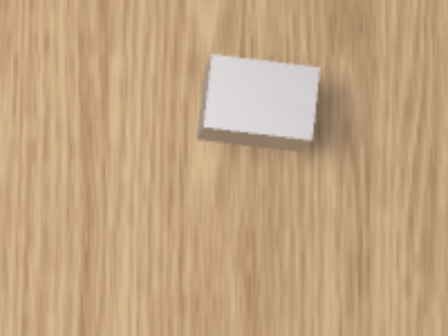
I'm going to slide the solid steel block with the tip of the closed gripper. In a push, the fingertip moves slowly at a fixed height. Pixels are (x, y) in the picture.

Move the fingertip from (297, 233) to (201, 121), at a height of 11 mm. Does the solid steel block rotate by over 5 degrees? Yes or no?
Yes
